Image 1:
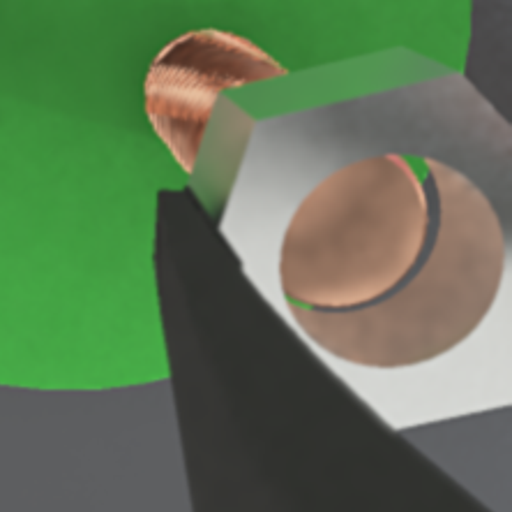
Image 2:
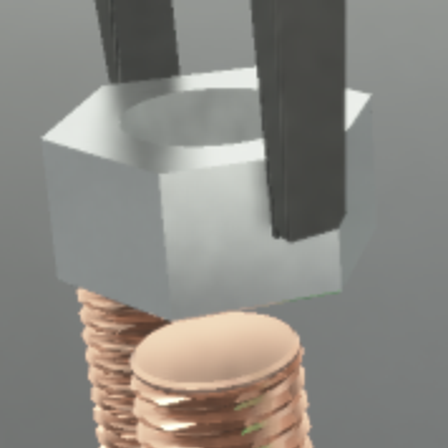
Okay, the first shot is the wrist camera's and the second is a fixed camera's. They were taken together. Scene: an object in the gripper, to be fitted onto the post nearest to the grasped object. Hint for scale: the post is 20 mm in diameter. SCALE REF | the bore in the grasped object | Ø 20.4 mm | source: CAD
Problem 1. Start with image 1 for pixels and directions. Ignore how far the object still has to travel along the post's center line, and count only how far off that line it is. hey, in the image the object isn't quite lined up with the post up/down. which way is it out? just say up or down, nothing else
up
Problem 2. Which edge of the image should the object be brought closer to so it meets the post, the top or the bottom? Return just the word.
bottom
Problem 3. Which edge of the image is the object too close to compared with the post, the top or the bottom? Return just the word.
top
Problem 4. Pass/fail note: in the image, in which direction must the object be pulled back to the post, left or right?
Right
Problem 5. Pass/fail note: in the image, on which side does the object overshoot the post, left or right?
Left
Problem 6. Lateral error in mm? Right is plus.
-2.6 mm
